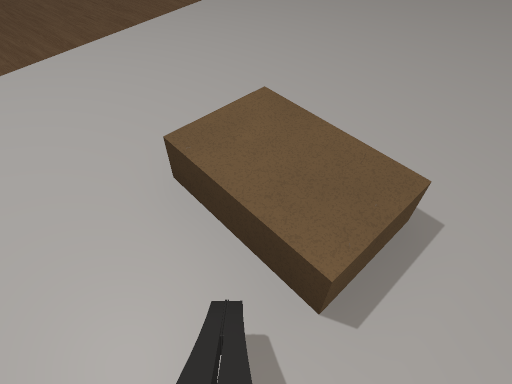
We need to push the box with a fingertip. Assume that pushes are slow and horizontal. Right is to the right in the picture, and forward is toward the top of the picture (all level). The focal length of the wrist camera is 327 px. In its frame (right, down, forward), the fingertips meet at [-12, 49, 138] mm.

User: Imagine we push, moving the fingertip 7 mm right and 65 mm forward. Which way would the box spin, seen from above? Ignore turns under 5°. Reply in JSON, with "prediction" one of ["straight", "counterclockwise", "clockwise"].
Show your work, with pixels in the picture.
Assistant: The push goes from [227, 307] to [247, 191].
In the picture, it goes mostly up.
The center of mass is at [286, 179]. Projected to the push's height, it's at [287, 171].
The push's line passes left of the center of mass.
Pushing up, left of the center of mass, turns it clockwise.
Answer: {"prediction": "clockwise"}
